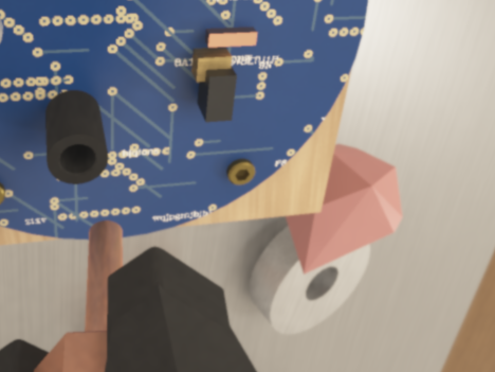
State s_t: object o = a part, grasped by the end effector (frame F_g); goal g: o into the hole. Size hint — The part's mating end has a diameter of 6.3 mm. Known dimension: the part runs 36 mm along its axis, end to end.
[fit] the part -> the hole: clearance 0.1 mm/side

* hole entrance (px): (77, 160)
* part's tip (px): (105, 228)
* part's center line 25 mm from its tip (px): (103, 351)
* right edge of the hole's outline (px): (95, 157)
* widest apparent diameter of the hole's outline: 36 px
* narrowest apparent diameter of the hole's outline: 29 px
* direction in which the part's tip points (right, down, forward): [-0.08, -0.56, 0.82]
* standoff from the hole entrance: 3.1 mm
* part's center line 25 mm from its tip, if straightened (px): (122, 340)
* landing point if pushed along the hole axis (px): (104, 217)
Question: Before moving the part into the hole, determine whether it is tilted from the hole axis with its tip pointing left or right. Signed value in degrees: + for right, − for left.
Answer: +7.0
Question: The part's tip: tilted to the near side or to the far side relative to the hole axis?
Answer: near side
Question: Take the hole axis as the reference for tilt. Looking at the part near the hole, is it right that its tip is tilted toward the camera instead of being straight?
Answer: Yes
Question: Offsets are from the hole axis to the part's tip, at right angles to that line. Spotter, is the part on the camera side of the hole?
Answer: No
